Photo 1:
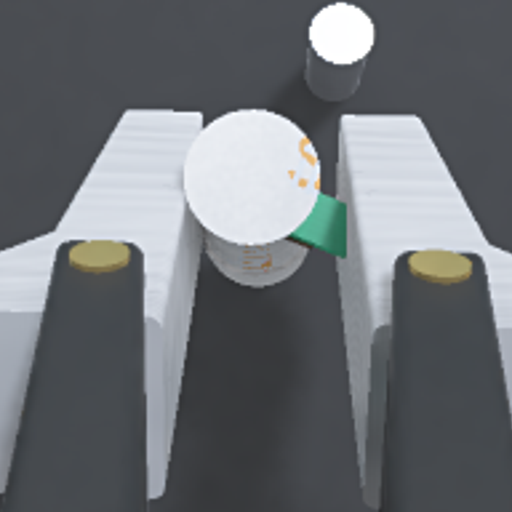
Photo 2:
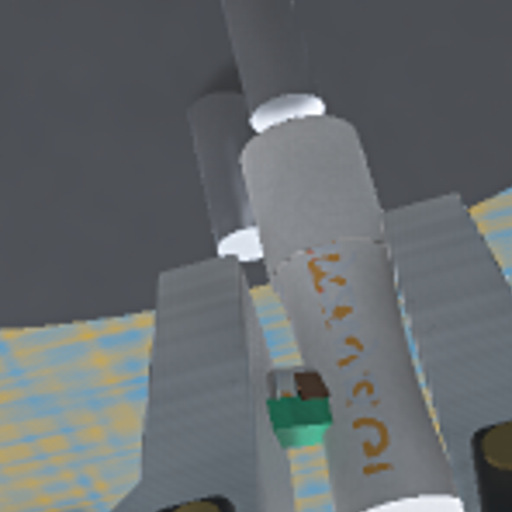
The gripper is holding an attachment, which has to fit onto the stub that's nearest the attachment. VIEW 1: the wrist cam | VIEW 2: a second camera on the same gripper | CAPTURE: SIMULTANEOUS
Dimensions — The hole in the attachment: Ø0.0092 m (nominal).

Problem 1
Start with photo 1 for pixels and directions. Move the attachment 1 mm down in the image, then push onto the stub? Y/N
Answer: No. That move goes the wrong way. Move the attachment 1 mm up in the image. Then push it straight on.
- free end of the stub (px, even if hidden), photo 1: [260, 233]
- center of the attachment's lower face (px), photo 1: [257, 232]
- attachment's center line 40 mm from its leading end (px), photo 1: [251, 176]
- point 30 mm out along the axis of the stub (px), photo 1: [258, 194]
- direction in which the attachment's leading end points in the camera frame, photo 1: [0.06, 0.24, 0.97]
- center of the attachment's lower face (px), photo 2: [298, 147]
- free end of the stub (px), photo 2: [287, 115]
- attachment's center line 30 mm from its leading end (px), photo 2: [372, 413]
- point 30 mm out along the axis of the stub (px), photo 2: [356, 370]
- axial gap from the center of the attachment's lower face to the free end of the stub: 5 mm
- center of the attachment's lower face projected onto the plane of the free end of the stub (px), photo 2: [289, 112]
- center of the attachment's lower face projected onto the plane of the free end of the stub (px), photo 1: [257, 237]
